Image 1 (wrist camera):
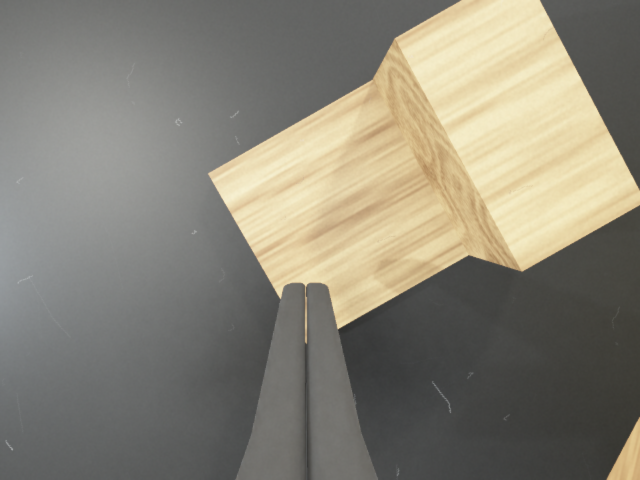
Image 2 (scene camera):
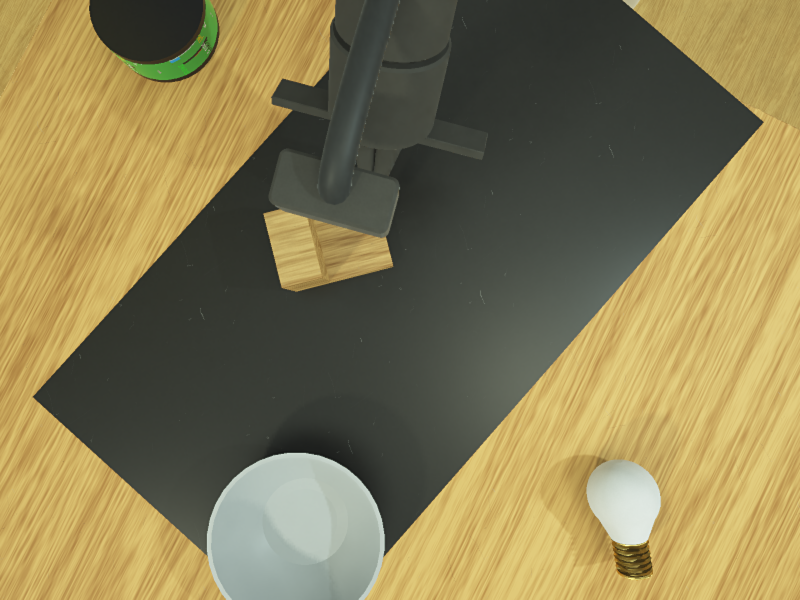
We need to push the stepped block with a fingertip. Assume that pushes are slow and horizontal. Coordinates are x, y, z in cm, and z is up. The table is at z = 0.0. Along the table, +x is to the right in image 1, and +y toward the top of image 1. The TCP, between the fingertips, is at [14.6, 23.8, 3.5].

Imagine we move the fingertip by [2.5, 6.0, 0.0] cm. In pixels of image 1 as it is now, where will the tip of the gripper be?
[415, 29]

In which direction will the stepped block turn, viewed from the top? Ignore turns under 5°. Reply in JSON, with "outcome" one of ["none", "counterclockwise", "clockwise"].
{"outcome": "clockwise"}
